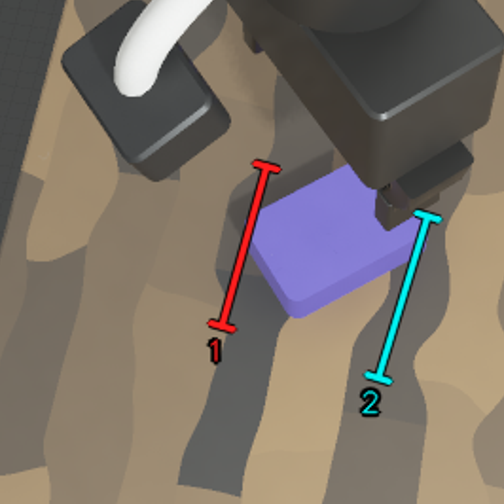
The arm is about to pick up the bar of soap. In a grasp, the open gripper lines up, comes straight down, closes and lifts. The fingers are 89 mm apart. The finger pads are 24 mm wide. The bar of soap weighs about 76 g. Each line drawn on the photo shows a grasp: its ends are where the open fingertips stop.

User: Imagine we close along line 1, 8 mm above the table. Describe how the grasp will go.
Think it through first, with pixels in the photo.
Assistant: Open fingertips: (221, 326) and (266, 166)
Way in: clear.
The fingers overlap it by 16 mm from their tips.
They meet a corner or a slope.
That's too steep for friction to hold.
Answer: It slips out as the fingers close.
